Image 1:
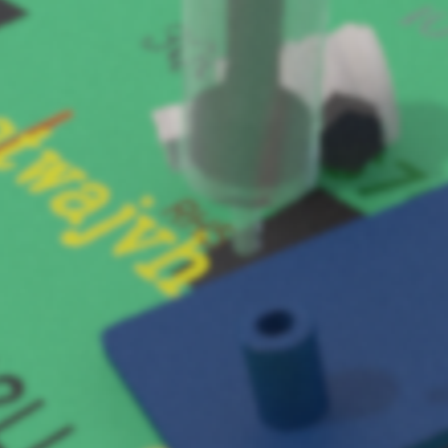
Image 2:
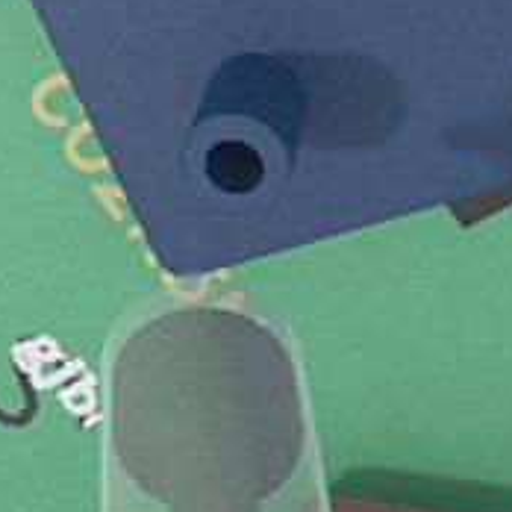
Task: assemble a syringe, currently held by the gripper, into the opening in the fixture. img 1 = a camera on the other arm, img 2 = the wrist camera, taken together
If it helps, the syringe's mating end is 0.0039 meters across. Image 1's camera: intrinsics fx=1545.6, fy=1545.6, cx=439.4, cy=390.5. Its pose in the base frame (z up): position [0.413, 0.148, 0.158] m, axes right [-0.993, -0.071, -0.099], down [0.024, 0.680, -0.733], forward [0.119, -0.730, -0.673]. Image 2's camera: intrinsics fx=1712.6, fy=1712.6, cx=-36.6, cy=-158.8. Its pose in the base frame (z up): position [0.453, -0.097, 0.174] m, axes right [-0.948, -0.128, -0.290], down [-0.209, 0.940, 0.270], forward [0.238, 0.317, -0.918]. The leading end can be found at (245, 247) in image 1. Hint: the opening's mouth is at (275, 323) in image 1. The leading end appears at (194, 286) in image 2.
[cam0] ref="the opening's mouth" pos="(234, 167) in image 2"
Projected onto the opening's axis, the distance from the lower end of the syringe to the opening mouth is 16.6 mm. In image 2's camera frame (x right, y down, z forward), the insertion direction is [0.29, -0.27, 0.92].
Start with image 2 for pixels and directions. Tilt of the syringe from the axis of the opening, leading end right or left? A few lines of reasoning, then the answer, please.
Leading end at (194, 286)
20 mm back along its center line: (206, 424)
If it were straight, that would be at (152, 413)
The difference has a component of 54.8 px right
At about 12.88 px/mm, that's 54.8 / 12.88 = 4.3 mm
Its tail end leans asin(4.3 / 20) = 12° that way, so its leading end points left
Final answer: Left
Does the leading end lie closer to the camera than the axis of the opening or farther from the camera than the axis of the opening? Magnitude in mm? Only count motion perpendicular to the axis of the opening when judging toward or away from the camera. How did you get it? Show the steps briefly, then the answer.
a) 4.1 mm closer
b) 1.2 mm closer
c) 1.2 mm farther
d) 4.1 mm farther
Image 2: leading end at (194, 286), opening at (234, 167)
Image 1: leading end at (245, 247), opening at (275, 323)
Let g be the gap along the axis, d the offset away from image 2's camera, and s the offset to the right in image 2
s ≈ -0.1 mm
In image 2 it looks 11.3 mm out along the axis: 0.46 g + 0.89 d = 11.3
In image 1 it looks 10.6 mm out along the axis: 0.78 g - 0.58 d - 0.24 s = 10.6
Solving: g = 16.6 mm, d = 4.1 mm
Final answer: d
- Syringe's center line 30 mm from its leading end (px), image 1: (253, 48)
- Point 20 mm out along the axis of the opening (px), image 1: (249, 208)
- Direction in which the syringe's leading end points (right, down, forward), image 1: [-0.12, 0.72, 0.68]
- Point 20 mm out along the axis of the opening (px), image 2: (201, 268)
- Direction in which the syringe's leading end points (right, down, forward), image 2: [0.08, -0.30, 0.95]
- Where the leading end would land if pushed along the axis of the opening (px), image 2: (222, 201)
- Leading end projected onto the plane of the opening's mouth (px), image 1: (267, 342)
